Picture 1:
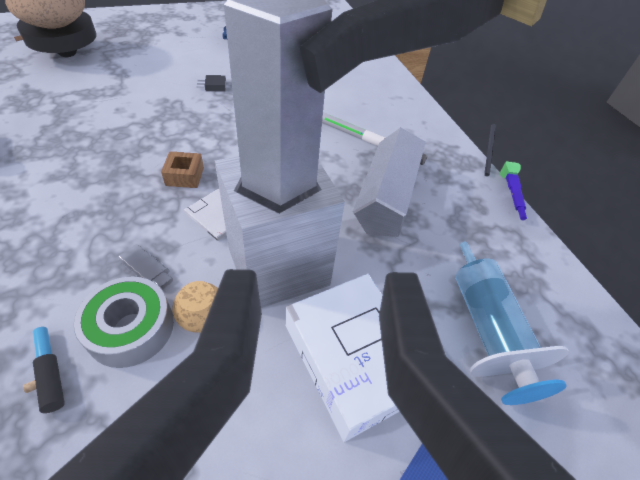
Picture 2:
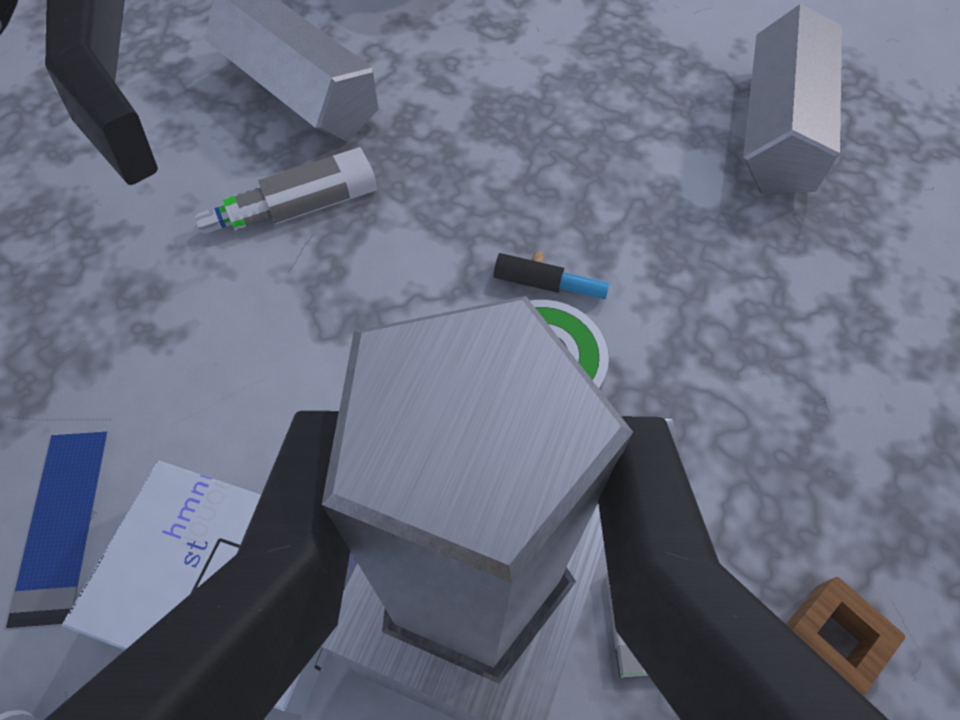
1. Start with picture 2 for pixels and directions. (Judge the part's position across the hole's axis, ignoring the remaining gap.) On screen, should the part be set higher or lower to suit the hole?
higher
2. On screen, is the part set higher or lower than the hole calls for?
lower
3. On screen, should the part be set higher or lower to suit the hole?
higher
